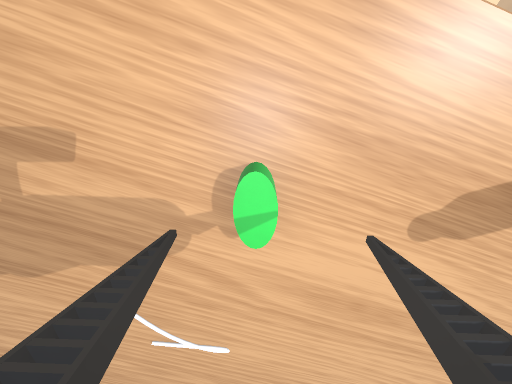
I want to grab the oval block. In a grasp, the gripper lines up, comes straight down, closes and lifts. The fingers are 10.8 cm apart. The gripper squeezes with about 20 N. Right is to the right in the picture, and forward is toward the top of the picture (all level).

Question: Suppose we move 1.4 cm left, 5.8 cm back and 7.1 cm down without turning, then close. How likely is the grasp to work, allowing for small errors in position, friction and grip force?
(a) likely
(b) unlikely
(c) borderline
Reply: b

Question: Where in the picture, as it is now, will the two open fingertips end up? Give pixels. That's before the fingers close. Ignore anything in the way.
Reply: [195, 240] and [308, 244]
